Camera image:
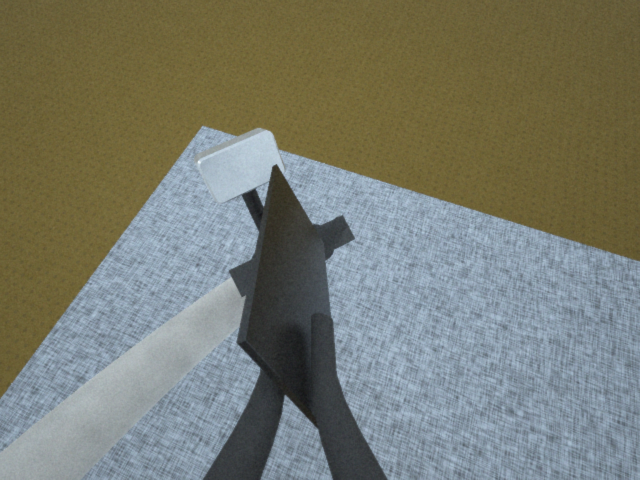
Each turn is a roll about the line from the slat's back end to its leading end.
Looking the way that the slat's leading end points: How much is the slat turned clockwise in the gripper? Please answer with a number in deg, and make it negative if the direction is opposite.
-25.1
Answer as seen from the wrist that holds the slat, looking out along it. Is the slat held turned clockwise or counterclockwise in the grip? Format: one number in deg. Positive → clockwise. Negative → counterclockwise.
-25.1
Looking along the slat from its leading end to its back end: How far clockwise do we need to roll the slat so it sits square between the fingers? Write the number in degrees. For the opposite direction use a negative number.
-25.1
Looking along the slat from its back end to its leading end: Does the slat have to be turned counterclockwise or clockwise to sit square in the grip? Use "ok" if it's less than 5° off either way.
clockwise
